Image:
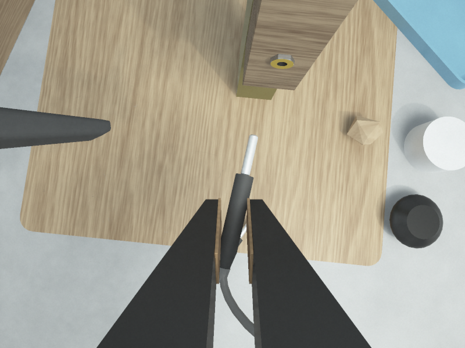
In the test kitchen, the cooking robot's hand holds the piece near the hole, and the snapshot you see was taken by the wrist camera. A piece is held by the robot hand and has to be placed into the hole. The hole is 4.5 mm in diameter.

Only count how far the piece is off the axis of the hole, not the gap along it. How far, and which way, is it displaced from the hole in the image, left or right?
9.8 mm left
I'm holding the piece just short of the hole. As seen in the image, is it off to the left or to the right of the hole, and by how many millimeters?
To the left, 9.8 mm
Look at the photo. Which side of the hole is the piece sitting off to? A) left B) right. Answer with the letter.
A
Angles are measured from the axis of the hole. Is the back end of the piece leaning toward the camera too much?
Yes
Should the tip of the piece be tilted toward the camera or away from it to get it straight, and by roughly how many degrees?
Toward the camera, 2.1°
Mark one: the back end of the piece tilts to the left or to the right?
left
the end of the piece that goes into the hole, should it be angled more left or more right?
left
